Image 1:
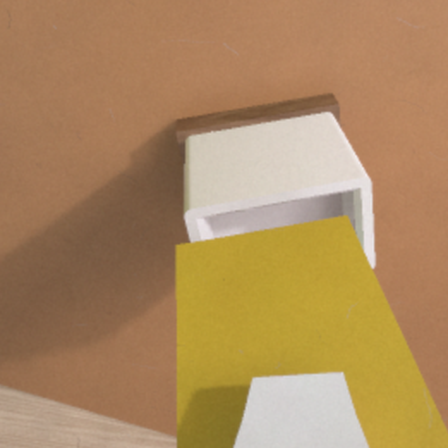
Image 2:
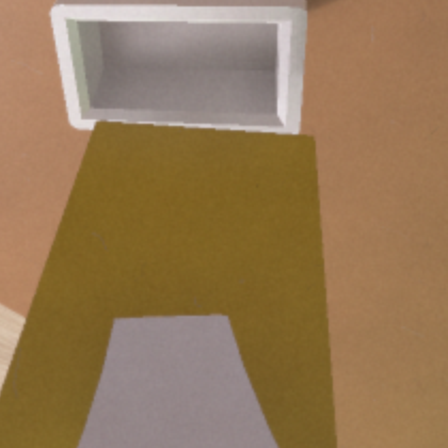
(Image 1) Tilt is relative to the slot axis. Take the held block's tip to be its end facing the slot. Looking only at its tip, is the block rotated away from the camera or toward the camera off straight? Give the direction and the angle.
Toward the camera, 2°
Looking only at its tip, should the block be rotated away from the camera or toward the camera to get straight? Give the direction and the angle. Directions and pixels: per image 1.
Away from the camera, 2°
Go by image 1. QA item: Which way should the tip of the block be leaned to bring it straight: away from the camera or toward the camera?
The tip should be leaned 2° away from the camera.
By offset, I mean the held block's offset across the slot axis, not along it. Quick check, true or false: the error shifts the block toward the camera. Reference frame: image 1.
True
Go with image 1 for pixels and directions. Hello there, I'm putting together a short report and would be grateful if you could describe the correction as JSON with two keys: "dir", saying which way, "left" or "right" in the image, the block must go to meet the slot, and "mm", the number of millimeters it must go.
{"dir": "right", "mm": 6}
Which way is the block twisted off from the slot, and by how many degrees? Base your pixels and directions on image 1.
Clockwise, 2°
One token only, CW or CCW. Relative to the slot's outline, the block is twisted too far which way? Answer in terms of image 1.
CW
